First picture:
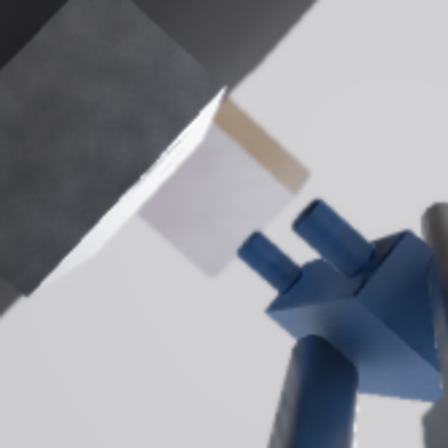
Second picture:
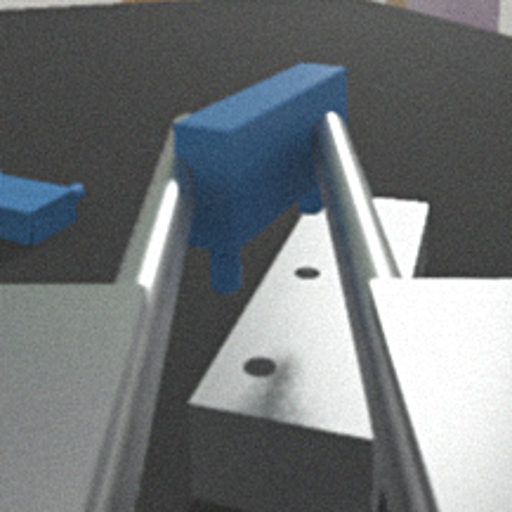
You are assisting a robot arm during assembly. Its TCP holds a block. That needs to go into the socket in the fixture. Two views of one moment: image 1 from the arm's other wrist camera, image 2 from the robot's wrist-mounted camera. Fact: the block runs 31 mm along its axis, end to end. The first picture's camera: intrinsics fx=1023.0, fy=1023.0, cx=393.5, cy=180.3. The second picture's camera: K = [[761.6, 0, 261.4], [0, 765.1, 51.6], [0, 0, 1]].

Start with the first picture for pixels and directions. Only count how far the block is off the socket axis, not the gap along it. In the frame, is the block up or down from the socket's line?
It's up from the line in the frame.
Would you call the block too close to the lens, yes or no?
Yes
